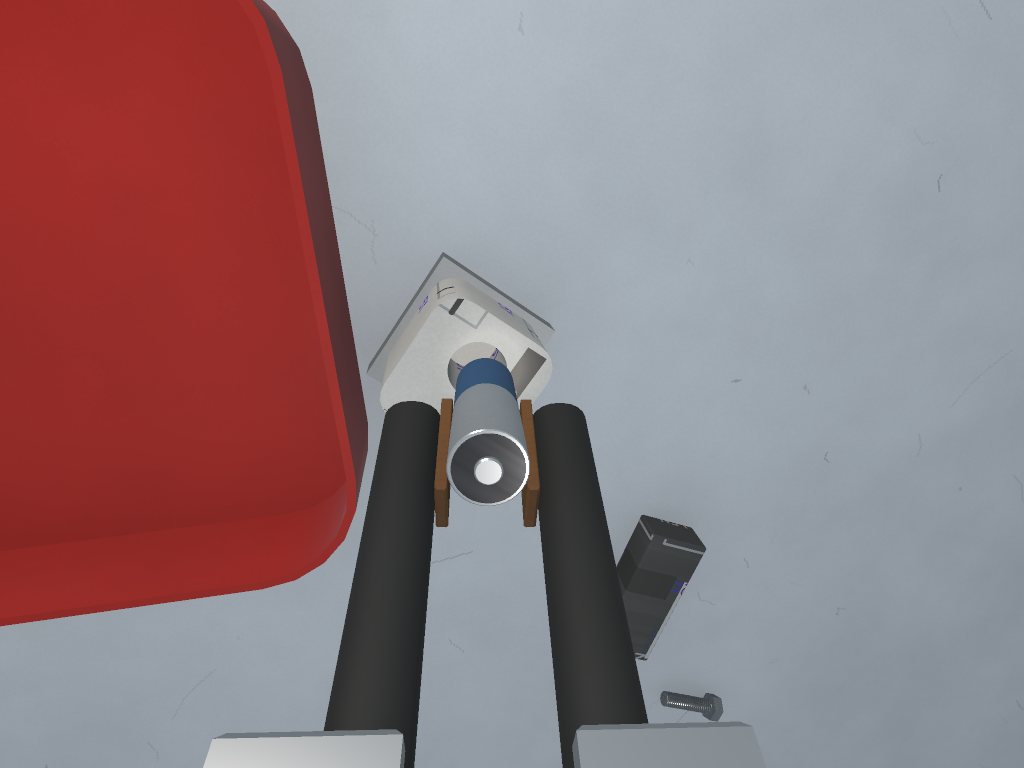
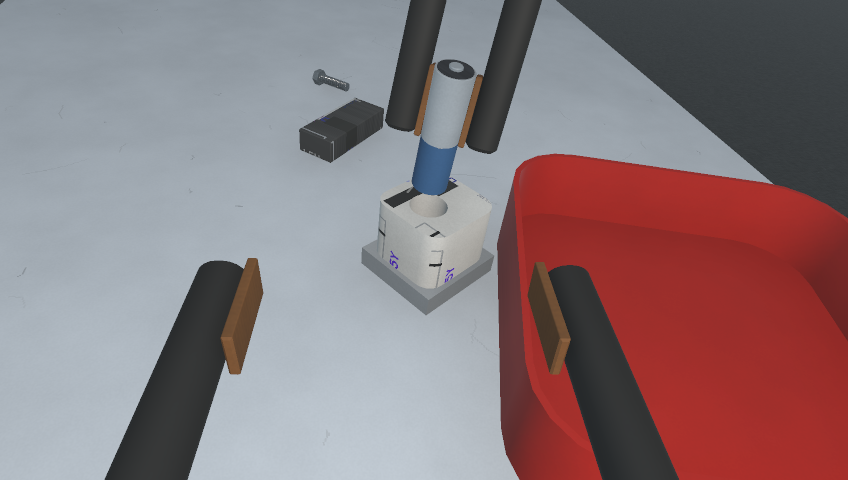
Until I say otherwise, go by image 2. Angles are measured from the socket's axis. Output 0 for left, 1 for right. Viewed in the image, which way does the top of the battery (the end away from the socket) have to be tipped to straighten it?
0
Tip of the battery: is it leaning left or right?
Left.
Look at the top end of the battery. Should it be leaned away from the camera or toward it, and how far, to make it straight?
Away from the camera, 5 degrees
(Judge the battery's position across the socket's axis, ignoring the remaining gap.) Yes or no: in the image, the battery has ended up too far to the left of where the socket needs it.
Yes
